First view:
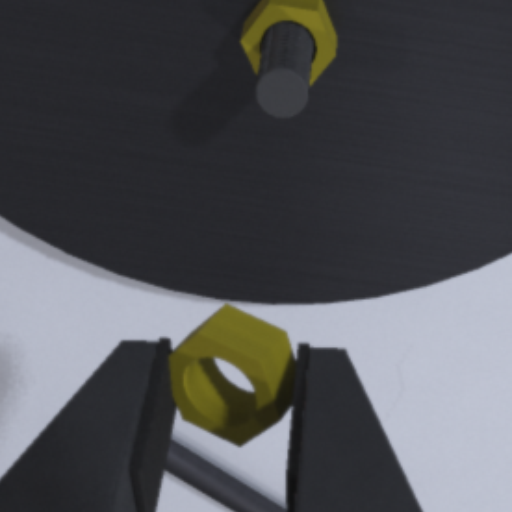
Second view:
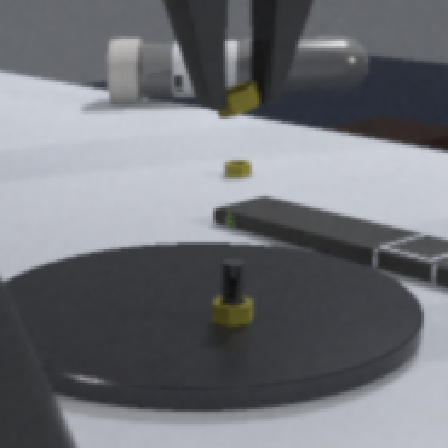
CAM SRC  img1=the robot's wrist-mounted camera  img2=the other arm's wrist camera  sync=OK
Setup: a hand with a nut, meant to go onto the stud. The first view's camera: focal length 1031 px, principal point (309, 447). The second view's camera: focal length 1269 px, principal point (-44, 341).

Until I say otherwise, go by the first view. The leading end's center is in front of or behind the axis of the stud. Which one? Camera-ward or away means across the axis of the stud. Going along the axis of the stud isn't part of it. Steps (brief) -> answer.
The first view: leading end at (247, 359), stud at (281, 94)
The second view: leading end at (240, 109), stud at (233, 261)
Let g be the gap along the axis, d the offset away from the first view's camera, and s the offset to the right in the first view
s ≈ 0.4 mm
In the first view it looks 21.4 mm out along the axis: 0.47 g + 0.88 d = 21.4
In the second view it looks 37.1 mm out along the axis: 0.95 g - 0.28 d + 0.1 s = 37.1
Solving: g = 39.9 mm, d = 3.0 mm
Answer: Behind
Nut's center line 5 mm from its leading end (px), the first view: (220, 391)
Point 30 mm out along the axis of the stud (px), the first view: (257, 260)
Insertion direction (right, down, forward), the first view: [0.05, -0.73, 0.68]
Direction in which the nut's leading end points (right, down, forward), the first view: [0.40, -0.58, 0.70]
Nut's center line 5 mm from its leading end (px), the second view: (233, 91)
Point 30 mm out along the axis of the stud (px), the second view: (234, 146)
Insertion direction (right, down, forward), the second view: [0.07, 0.93, 0.35]
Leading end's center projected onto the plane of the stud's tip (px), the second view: (238, 265)
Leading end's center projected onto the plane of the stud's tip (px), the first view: (281, 120)
